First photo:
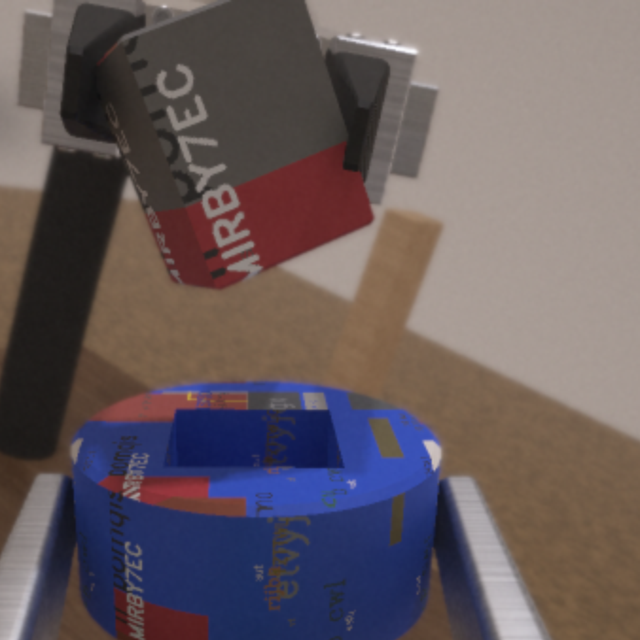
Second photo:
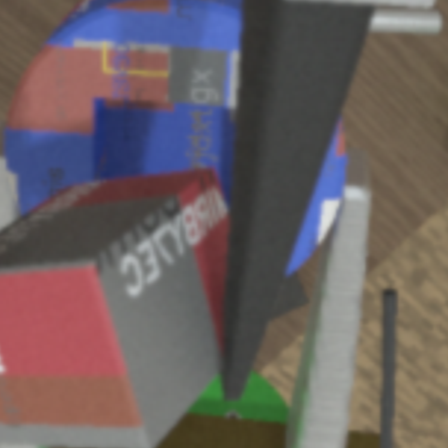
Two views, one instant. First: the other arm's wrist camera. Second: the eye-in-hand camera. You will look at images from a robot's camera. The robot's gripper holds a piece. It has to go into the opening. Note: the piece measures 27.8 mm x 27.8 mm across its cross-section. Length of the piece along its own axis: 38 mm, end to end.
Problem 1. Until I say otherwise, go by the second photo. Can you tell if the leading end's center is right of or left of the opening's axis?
right
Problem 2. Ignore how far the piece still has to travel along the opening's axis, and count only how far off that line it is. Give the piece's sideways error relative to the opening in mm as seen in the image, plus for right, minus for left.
+2.1 mm
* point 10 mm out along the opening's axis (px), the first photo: (253, 382)
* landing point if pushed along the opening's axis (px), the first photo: (265, 435)
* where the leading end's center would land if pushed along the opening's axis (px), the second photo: (180, 174)
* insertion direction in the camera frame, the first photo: [0.00, 0.93, 0.36]
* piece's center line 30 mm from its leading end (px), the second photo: (65, 337)
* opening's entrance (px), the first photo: (253, 435)
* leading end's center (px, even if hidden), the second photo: (162, 254)
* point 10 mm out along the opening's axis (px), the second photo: (163, 197)
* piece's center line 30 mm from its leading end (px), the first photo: (202, 75)
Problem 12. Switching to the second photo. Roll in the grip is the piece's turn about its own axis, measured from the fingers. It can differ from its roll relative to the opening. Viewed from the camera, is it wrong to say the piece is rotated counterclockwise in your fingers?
No
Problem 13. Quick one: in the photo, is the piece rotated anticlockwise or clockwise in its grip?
It's rotated anticlockwise in its grip.
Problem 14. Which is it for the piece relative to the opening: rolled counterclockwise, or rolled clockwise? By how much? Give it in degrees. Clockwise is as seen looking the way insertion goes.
counterclockwise, 20°
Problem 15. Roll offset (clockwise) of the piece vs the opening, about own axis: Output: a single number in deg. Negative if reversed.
-20
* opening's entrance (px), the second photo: (169, 174)
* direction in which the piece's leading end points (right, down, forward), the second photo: [0.51, -0.51, 0.69]
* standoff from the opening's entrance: 31.9 mm
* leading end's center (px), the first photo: (268, 256)
